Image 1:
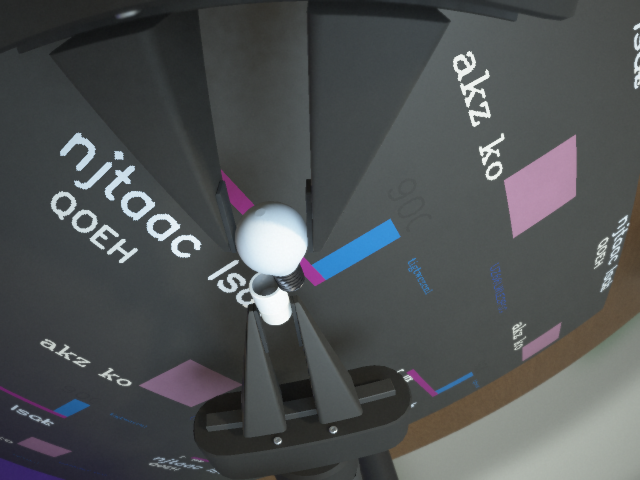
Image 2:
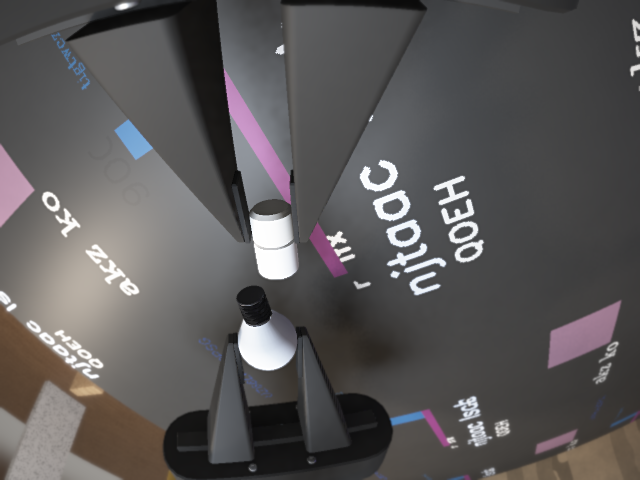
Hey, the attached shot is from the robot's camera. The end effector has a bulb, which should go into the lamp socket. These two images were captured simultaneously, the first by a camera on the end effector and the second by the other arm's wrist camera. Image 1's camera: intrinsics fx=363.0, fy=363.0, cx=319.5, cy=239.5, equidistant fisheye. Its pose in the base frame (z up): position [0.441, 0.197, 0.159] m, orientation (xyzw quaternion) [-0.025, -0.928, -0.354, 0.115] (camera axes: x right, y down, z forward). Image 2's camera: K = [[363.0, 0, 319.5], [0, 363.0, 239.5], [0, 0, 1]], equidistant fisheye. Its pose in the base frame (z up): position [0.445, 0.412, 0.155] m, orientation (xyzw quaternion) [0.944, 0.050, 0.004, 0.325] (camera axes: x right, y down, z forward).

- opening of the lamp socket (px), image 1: (265, 283)
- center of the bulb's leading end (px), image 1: (291, 280)
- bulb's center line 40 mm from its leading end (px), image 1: (260, 213)
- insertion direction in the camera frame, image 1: [0.09, 0.64, 0.76]
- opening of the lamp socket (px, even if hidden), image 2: (278, 267)
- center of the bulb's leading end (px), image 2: (250, 294)
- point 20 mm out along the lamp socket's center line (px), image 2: (284, 305)
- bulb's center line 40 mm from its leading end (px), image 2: (274, 357)
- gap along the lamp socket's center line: 8 mm
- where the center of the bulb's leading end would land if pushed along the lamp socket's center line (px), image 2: (246, 279)
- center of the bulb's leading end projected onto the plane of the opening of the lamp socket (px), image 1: (294, 290)
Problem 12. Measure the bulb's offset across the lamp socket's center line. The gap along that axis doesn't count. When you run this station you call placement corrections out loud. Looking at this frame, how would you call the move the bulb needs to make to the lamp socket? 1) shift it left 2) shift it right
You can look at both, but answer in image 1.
1
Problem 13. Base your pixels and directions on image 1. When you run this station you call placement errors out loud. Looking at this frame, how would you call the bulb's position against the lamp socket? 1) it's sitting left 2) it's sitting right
2
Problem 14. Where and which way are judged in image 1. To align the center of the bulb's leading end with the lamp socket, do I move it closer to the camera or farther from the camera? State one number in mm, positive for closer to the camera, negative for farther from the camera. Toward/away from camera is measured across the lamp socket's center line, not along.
-8
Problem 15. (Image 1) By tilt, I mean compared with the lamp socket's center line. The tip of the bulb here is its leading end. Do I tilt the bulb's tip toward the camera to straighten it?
No.
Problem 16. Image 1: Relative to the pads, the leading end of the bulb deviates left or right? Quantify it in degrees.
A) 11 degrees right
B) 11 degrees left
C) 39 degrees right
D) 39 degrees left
A
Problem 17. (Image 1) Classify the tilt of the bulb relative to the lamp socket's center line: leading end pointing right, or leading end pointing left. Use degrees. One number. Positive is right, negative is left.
6
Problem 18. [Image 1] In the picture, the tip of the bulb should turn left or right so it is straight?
left
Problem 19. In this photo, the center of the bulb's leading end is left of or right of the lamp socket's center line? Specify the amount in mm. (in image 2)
left, 13 mm
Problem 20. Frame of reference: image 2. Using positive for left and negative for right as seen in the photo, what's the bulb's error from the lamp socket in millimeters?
+13 mm
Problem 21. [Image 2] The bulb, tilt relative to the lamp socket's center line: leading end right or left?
left
